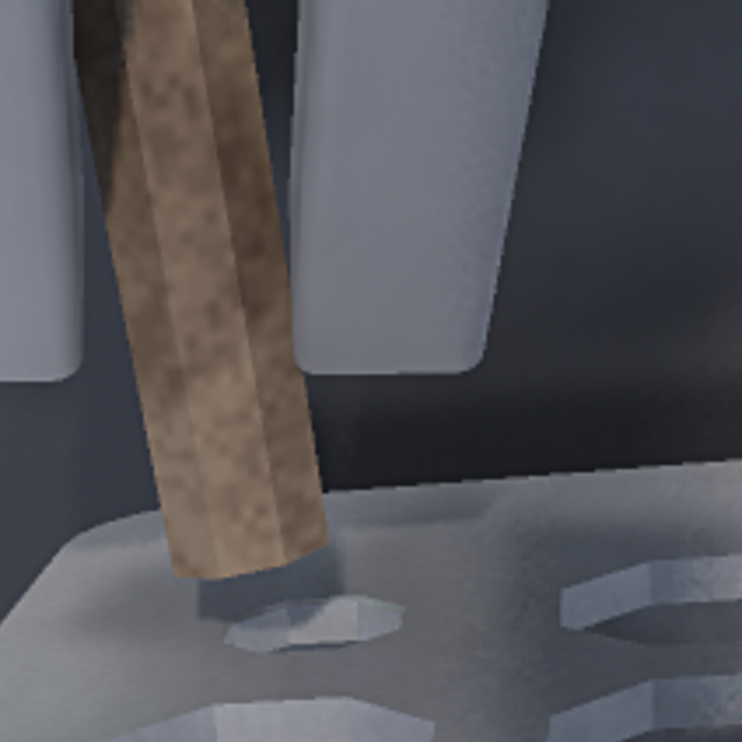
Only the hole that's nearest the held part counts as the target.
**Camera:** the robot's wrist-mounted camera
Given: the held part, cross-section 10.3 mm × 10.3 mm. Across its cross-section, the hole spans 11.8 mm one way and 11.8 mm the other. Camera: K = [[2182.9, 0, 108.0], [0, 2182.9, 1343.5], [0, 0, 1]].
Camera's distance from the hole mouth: 15.8 cm
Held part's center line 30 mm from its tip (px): (160, 35)
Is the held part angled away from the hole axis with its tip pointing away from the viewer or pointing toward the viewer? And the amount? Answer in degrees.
Toward, 1°
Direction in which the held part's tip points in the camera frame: [0.21, 0.83, 0.52]
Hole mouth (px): (311, 623)
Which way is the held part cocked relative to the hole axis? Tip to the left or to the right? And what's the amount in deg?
Right, 5°
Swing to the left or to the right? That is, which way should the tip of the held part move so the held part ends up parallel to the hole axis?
Left
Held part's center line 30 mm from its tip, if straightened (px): (208, 26)
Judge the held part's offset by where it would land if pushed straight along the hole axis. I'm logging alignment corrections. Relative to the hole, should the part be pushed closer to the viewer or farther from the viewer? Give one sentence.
It should be pushed farther from the viewer.
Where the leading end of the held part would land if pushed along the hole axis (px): (258, 643)
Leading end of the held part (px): (251, 553)
